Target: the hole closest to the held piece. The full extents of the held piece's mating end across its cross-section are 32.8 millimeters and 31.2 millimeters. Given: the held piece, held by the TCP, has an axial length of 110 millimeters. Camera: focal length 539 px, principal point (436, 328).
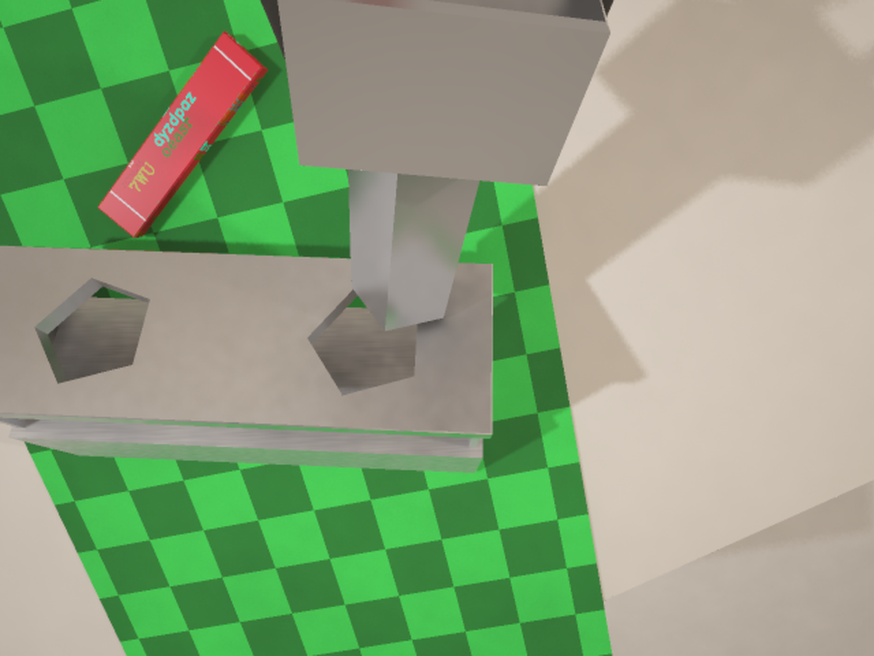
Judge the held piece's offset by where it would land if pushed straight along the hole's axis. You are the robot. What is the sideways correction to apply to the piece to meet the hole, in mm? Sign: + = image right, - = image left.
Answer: -15.3 mm
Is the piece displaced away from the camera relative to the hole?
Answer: Yes
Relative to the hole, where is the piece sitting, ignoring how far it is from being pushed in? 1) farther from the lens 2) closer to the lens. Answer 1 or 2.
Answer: 1
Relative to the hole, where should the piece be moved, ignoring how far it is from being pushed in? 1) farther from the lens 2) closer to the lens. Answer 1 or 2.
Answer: 2
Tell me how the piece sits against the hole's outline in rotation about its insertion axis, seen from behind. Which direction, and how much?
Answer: Counterclockwise, 2 degrees
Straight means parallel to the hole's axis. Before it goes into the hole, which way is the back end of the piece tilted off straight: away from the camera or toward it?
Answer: The back end is tilted 5° away from the camera.
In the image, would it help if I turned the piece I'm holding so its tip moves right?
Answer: Yes
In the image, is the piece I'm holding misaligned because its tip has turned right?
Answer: No
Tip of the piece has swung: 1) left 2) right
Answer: 1
